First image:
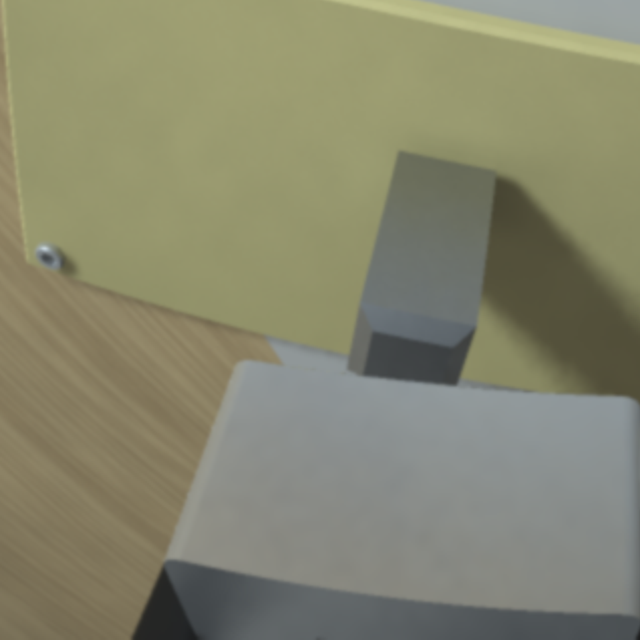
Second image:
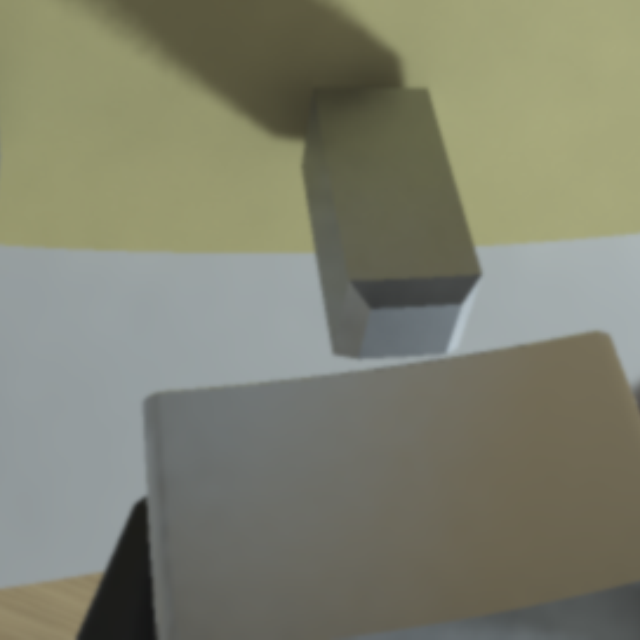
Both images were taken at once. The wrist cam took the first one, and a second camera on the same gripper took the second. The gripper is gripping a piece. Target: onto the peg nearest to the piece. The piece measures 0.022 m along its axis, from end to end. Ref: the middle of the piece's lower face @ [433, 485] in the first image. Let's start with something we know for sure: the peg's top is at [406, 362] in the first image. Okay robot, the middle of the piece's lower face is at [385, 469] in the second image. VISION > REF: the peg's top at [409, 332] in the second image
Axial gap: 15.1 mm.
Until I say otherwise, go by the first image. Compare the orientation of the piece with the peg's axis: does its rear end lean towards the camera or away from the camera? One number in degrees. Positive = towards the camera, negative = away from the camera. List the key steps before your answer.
If it were straight, the piece would be seen about 59° from end-on
It's seen about 59° from end-on
Its rear end leans 59 - 59 = 0°
So: 0

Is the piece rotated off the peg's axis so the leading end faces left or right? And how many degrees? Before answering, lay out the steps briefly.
Leading end at [433, 485]
10 mm back along its center line: [419, 569]
If it were straight, that would be at [419, 569]
The difference has a component of 0.0 px right
At about 10.82 px/mm, that's 0.0 / 10.82 = 0.0 mm
Its rear end leans asin(0.0 / 10) = 0° that way
So: 0 degrees

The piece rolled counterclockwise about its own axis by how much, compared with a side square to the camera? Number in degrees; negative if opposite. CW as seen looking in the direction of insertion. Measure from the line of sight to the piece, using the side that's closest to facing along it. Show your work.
Across its leading end, its midline runs from [256, 460] to [616, 497]
Square to the camera, that would run from [255, 453] to [614, 503]
So it's rolled about 4° counterclockwise
So: 4

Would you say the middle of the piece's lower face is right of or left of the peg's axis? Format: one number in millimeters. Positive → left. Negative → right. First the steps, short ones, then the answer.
Leading end at [433, 485], peg at [406, 362]
Gap along the axis ≈ 15.1 mm
Pushed straight on, it lands at [451, 372]
Its miss has a component of 46.0 px right
Scale that way ≈ 9.17 px/mm
Offset = 46.0 / 9.17 = 5.0 mm
So: -5.0

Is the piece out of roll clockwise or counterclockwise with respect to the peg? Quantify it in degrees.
Counterclockwise, 10 degrees
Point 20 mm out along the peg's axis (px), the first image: [375, 514]
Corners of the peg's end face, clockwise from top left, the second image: [370, 309], [462, 304], [445, 354], [358, 359]
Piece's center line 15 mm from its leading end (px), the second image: [418, 621]
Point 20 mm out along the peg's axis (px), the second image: [453, 512]
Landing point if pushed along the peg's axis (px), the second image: [357, 334]
